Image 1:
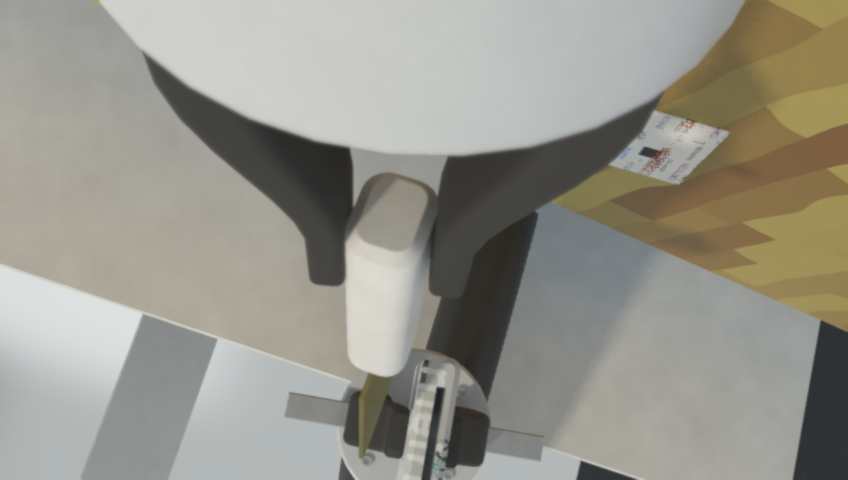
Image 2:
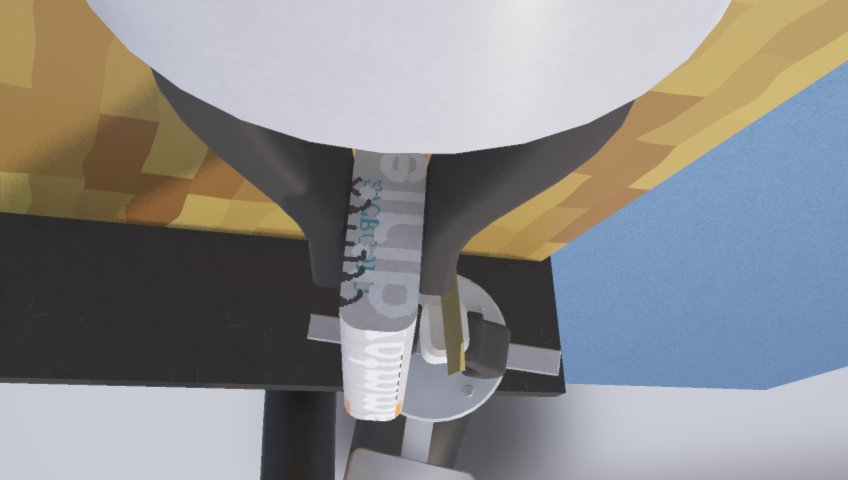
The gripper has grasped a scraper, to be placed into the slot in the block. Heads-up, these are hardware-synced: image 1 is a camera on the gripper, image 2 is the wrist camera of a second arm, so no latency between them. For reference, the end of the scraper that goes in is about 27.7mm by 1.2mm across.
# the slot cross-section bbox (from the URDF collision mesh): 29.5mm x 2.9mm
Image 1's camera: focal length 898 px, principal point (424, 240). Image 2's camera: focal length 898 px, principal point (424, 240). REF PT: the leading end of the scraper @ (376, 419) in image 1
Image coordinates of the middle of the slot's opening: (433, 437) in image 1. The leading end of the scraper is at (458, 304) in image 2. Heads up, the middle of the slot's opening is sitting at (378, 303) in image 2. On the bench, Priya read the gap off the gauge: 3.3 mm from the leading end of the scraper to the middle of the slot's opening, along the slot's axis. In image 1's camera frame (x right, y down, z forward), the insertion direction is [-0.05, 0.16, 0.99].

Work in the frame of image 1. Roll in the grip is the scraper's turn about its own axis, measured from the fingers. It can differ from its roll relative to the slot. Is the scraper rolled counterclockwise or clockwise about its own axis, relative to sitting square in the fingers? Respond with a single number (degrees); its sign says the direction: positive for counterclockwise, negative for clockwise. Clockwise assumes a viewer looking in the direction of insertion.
-14

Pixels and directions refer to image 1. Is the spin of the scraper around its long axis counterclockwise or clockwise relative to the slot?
Clockwise

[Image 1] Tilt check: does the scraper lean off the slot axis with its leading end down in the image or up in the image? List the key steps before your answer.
Leading end at (376, 419)
50 mm back along its center line: (381, 365)
If it were straight, that would be at (376, 425)
The difference has a component of 60.8 px up in the image
At about 4.3 px/mm, that's 60.8 / 4.3 = 14.1 mm
Its rear end leans asin(14.1 / 50) = 16° that way, so its leading end points down in the image
So: Down

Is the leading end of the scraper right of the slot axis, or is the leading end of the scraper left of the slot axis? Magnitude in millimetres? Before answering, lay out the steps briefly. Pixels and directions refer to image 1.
Leading end at (376, 419), slot at (433, 437)
Gap along the axis ≈ 3.3 mm
Pushed straight in, it lands at (376, 418)
Its miss has a component of 56.2 px left
Scale that way ≈ 3.42 px/mm
Offset = 56.2 / 3.42 = 16.4 mm
So: Left, 16.4 mm

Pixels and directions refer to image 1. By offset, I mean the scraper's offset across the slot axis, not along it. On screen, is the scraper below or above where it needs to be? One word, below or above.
above

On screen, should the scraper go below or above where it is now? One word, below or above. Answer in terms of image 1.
below
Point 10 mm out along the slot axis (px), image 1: (435, 439)
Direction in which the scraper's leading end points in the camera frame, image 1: [-0.07, 0.44, 0.90]
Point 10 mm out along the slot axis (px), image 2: (377, 320)
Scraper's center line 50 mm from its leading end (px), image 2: (448, 322)
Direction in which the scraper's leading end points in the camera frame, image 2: [0.02, -0.17, -0.99]
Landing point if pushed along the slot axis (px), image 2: (460, 298)

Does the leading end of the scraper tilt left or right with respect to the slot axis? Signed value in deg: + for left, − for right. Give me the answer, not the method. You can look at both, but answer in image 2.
0

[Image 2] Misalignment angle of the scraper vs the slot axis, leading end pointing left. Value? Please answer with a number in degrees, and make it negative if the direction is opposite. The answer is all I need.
0
